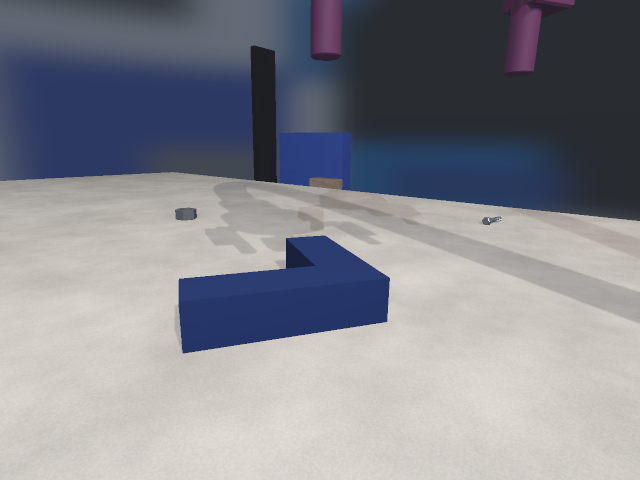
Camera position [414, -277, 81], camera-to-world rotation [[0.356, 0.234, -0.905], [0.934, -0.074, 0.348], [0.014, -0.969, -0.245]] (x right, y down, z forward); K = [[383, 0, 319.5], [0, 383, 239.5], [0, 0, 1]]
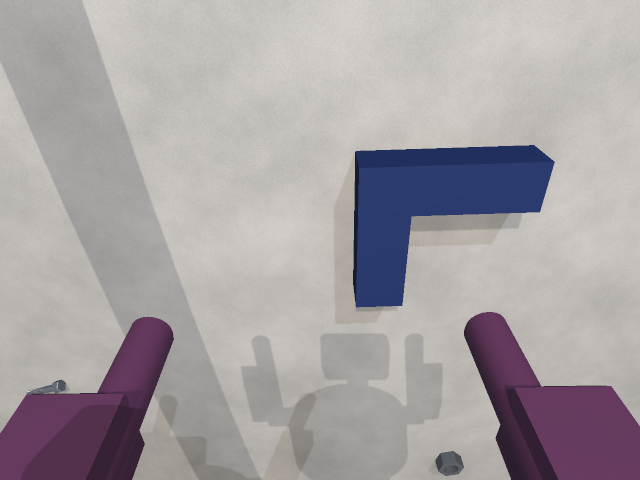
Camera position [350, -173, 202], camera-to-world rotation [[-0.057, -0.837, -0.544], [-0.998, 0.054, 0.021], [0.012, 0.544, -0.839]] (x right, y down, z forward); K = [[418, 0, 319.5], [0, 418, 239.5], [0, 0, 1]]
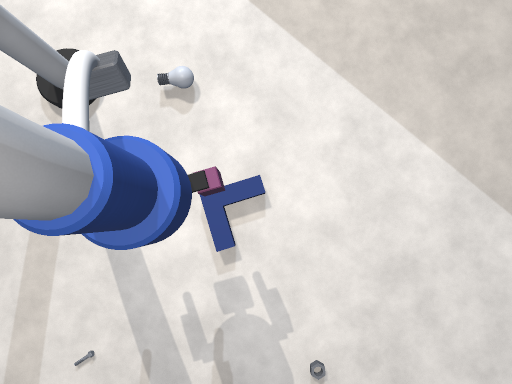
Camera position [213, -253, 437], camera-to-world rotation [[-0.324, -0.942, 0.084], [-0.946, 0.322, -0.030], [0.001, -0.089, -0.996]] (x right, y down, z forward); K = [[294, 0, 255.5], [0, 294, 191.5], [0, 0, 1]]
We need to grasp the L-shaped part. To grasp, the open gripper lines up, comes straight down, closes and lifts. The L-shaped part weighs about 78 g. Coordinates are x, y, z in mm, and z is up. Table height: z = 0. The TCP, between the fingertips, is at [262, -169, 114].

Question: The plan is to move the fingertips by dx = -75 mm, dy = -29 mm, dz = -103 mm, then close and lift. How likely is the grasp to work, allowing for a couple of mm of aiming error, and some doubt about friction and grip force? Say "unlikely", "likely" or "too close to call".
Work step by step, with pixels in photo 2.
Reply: Open fingertips: [301, 293] and [444, 291]
Their height above the table: 11 mm
Way in: clear.
The fingers overlap it by 11 mm from their tips.
Width at the pads: 25 mm
Once gripped, the pads press on it head-on.
Weight: about 78 g
Center of mass: [418, 211], 57 mm horizontally from the middle of where it's gripped
The pads can hold that.
Answer: likely

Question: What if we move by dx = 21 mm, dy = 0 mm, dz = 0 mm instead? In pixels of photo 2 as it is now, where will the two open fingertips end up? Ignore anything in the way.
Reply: [153, 273] and [474, 269]

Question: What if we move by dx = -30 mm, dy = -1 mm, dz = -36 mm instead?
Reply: [219, 320] and [430, 317]

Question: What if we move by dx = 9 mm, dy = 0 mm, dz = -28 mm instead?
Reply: [190, 252] and [442, 249]
